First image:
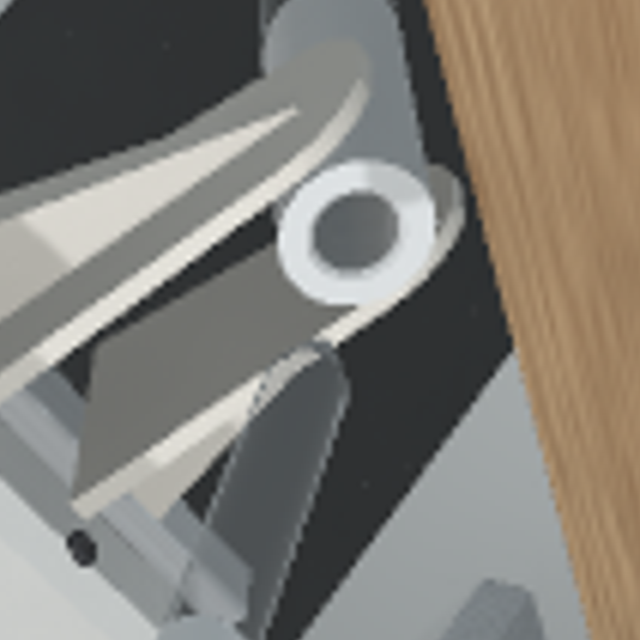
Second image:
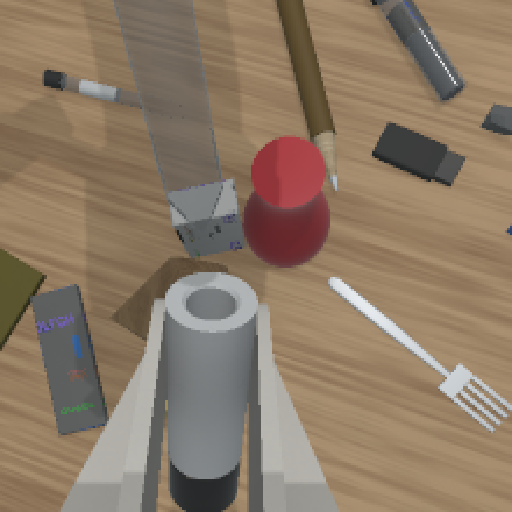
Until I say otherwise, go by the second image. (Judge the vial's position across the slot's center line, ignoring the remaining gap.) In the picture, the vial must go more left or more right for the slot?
More right
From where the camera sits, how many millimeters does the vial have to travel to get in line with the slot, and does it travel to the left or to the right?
2.0 mm, to the right
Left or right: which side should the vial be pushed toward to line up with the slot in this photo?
right
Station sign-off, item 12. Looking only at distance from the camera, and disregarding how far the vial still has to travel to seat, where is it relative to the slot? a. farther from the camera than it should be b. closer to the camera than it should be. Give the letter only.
b
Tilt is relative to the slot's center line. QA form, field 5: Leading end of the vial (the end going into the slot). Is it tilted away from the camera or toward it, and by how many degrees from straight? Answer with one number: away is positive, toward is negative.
12°
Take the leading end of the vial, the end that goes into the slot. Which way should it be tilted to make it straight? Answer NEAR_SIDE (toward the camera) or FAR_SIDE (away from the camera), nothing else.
NEAR_SIDE
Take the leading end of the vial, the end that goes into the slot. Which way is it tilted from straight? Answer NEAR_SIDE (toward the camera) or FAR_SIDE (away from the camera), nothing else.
FAR_SIDE
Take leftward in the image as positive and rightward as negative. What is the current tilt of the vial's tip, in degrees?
-10°
